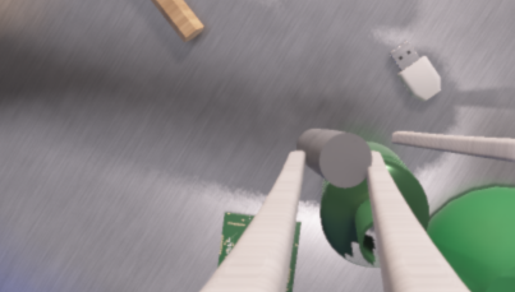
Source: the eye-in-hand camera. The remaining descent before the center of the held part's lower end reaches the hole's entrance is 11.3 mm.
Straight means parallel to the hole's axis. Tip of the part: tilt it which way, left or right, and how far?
16° to the right

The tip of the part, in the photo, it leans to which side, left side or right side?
left

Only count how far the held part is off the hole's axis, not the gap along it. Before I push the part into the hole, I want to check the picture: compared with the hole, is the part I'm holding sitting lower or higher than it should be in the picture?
higher

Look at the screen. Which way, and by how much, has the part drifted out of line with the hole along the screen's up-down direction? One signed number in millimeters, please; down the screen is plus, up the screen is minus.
-35 mm

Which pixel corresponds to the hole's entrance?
(383, 243)

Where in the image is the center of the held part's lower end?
(314, 147)

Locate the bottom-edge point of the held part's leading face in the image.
(314, 166)

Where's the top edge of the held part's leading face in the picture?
(314, 128)

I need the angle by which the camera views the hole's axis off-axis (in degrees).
17

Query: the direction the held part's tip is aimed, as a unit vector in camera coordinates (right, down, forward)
[-0.27, -0.04, 0.96]

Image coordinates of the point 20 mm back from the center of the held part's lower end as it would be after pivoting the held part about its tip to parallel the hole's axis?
(312, 155)
